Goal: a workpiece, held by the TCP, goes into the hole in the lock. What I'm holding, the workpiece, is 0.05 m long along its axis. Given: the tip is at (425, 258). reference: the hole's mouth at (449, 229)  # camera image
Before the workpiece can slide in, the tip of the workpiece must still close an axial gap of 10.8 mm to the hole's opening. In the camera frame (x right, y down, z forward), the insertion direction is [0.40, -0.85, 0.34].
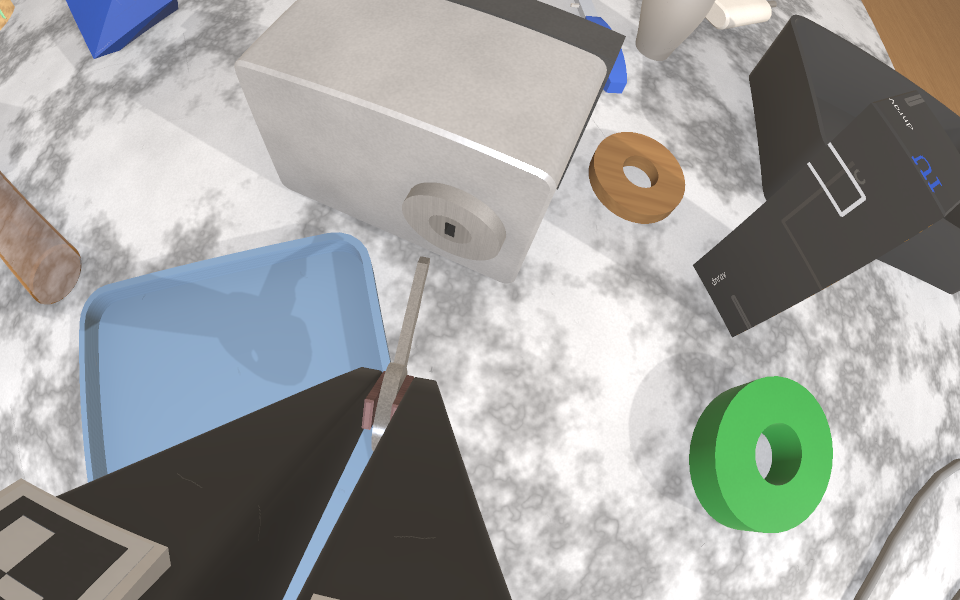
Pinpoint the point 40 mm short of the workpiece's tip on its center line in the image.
(389, 412)

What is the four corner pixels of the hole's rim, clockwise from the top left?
(445, 221), (455, 225), (454, 237), (444, 233)

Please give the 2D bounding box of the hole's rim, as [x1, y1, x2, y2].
[444, 221, 455, 237]

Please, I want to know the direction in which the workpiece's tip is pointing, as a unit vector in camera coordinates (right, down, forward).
[0.16, -0.90, 0.40]

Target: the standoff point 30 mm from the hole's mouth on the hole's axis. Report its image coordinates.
(398, 328)

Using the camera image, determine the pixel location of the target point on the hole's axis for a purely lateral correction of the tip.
(432, 263)

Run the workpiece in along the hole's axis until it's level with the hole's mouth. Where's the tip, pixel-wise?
(443, 225)

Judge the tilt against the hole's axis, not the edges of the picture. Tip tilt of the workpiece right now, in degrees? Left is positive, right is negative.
+13°

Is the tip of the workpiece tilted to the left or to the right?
The tip is tilted to the left.

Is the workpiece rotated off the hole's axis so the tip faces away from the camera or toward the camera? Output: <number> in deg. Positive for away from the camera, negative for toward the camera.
+6

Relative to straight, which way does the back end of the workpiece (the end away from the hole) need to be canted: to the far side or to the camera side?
Far side
